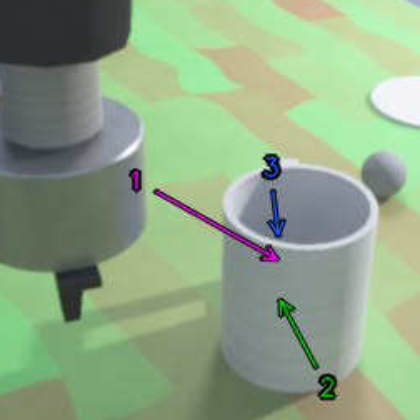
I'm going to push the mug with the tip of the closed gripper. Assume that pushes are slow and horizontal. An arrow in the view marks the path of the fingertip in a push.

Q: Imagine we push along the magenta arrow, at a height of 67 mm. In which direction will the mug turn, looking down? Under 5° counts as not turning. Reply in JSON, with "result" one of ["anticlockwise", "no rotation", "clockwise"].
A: {"result": "anticlockwise"}
